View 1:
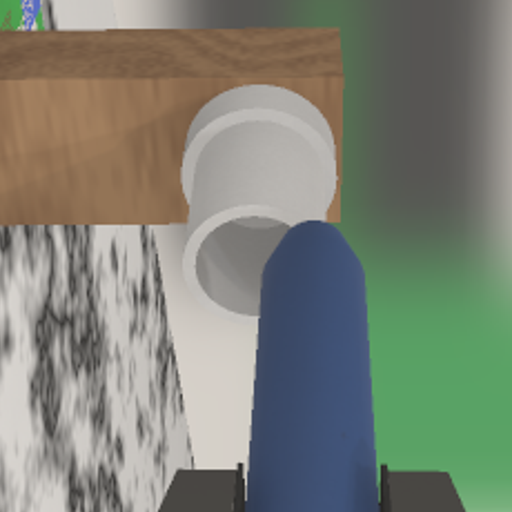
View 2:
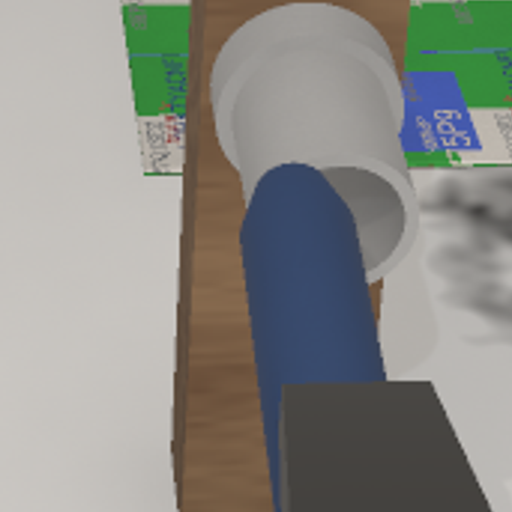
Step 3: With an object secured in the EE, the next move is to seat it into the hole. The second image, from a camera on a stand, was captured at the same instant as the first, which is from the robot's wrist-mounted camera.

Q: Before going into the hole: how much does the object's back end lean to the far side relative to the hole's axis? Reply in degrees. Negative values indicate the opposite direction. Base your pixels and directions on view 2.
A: 1
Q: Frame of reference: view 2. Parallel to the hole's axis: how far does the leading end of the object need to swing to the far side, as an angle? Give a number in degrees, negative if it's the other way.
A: 1
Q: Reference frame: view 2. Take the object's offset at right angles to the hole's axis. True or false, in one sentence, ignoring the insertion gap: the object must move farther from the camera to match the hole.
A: True, it must move farther from the camera.
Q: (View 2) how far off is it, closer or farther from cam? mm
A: closer, 9.1 mm
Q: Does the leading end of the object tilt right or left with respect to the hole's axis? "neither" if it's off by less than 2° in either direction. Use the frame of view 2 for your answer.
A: neither
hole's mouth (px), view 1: [255, 267]
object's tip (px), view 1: [313, 248]
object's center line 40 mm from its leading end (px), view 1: [312, 458]
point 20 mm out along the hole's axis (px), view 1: [251, 359]
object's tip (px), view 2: [291, 193]
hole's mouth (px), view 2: [336, 224]
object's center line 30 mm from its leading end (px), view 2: [319, 361]
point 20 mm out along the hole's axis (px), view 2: [360, 327]
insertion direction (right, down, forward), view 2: [-0.17, -0.50, 0.85]
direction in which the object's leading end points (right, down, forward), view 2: [-0.14, -0.52, 0.84]
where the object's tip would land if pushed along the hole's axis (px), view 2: [286, 170]
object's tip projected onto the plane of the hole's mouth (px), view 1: [312, 228]
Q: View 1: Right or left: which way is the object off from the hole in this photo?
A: It's off to the right.
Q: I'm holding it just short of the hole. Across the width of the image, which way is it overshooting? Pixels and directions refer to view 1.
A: To the right.
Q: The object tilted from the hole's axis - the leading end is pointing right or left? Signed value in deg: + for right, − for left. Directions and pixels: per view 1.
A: 1
